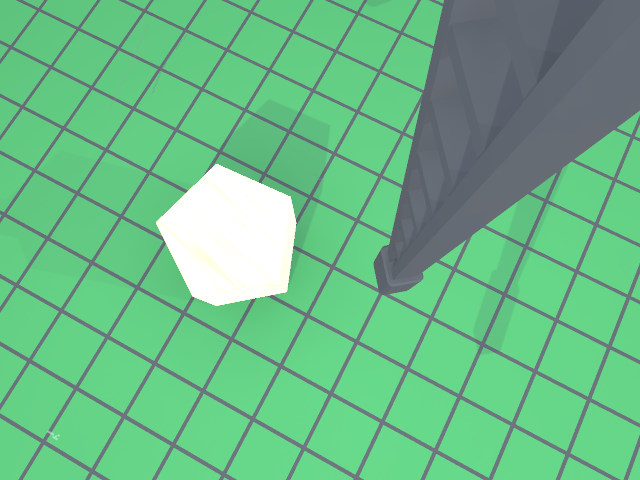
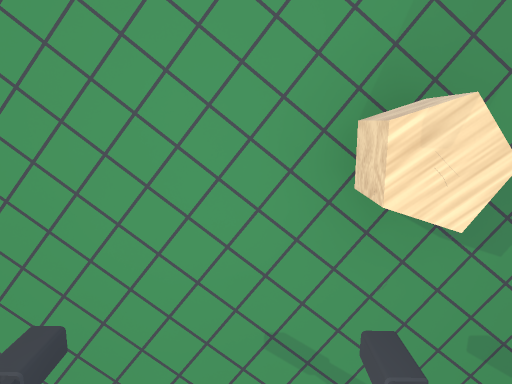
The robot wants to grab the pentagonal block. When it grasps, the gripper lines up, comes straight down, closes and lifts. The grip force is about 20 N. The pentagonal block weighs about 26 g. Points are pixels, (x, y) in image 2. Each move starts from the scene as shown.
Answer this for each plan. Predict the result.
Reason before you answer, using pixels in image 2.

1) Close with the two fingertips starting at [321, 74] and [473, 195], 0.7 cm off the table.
Way in: clear.
The fingers overlap it by 2.7 cm from their tips.
Width at the pads: 4.1 cm
Once gripped, the pads press on it about 20° from head-on.
Weight: about 26 g
Center of mass: [421, 159], 0.4 cm horizontally from the middle of where it's gripped
The pads can hold that.
Answer: It's held firmly, and lifts cleanly.

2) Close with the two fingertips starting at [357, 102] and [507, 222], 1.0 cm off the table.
Way in: clear.
The fingers overlap it by 2.4 cm from their tips.
Width at the pads: 3.9 cm
Once gripped, the pads press on it about 20° from head-on.
Weight: about 26 g
Center of mass: [421, 159], 0.4 cm horizontally from the middle of where it's gripped
The pads can hold that.
Answer: It's held firmly, and lifts cleanly.
